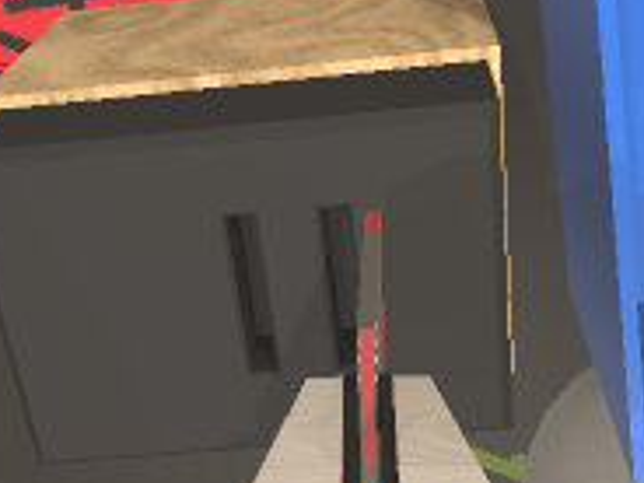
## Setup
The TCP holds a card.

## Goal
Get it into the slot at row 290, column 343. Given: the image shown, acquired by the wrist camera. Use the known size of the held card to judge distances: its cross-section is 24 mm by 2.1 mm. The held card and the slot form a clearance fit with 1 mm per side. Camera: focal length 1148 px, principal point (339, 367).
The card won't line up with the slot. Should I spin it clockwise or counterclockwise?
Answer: Spin it 5° counterclockwise.
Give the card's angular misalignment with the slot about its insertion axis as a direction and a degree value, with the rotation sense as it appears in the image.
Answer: clockwise 5 deg
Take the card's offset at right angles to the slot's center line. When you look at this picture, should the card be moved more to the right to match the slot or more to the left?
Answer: left
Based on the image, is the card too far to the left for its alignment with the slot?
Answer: No
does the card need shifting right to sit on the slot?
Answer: no
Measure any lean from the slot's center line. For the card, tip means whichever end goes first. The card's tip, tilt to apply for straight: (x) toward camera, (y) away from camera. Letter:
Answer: y
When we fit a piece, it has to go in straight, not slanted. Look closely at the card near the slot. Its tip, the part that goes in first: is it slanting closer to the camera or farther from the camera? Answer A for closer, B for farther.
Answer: A
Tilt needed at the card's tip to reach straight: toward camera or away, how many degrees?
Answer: Away, 2°
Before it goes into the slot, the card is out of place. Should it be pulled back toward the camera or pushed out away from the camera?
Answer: Pushed out
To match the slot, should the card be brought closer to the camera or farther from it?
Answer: Farther
